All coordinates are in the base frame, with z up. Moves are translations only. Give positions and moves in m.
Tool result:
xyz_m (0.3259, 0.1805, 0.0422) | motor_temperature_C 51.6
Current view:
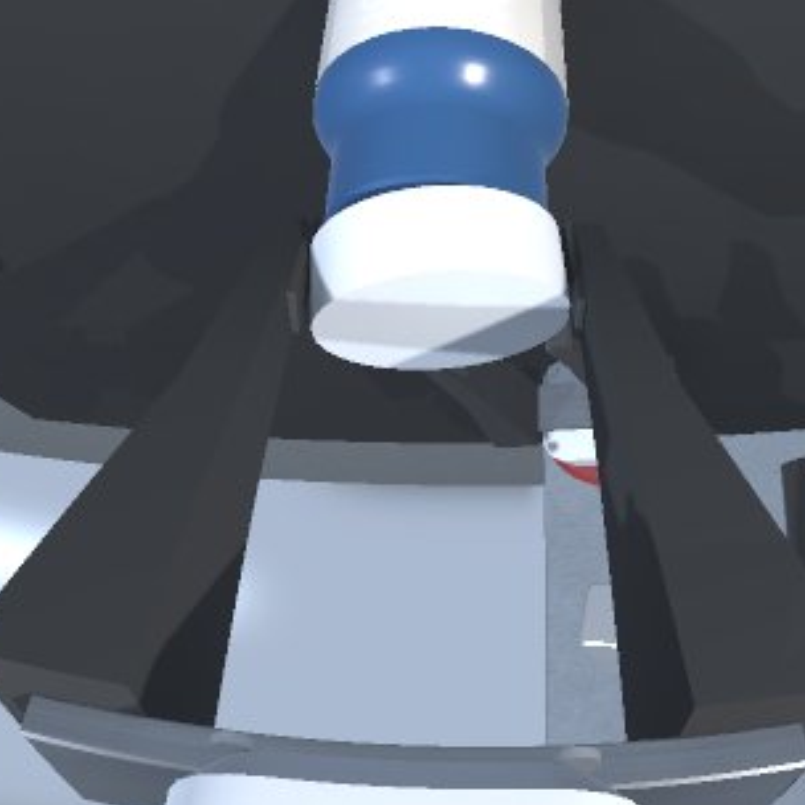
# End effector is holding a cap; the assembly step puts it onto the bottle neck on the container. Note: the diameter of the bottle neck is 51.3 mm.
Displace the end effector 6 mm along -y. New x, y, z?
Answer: (0.3259, 0.1745, 0.0422)
